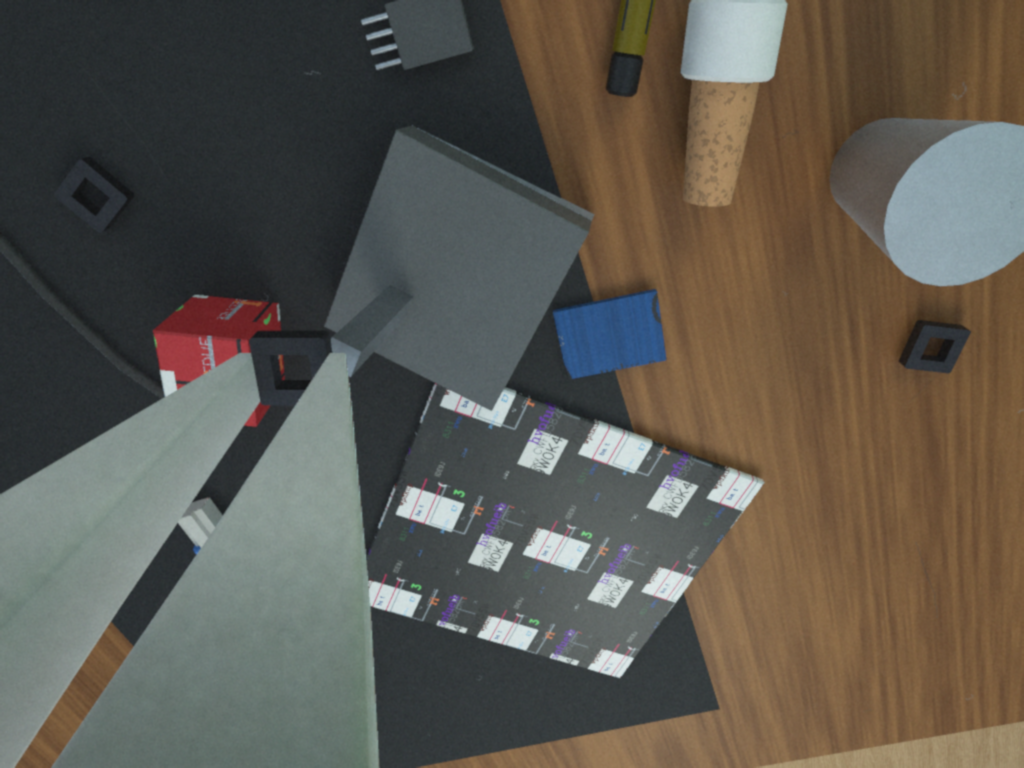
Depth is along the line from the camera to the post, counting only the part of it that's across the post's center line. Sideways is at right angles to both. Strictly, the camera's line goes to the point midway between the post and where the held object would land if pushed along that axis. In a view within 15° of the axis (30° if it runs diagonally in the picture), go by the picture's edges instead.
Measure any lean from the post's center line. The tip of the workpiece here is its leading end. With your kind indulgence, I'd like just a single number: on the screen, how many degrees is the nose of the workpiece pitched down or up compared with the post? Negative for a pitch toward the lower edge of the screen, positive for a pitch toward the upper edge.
+7°

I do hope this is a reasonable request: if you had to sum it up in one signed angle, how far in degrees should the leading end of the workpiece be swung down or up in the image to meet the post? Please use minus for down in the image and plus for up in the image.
-7°

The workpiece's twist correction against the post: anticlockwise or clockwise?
The twist correction is clockwise.

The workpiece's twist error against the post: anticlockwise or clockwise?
The twist error is anticlockwise.

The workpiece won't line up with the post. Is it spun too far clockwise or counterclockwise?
It's spun 26° too far counterclockwise.

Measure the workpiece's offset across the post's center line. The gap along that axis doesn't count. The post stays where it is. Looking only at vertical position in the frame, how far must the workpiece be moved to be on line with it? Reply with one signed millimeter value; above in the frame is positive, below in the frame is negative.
-5.3 mm

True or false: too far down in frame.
False

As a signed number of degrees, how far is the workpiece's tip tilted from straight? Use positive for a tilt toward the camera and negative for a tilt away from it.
-6°
